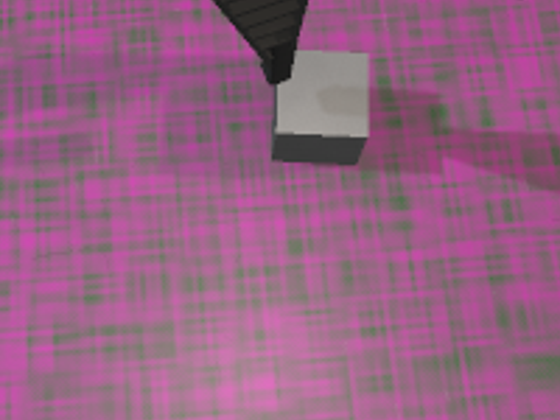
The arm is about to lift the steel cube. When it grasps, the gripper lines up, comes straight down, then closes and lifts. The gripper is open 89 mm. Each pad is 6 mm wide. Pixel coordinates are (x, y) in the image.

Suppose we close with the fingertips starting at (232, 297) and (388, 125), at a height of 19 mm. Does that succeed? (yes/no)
no
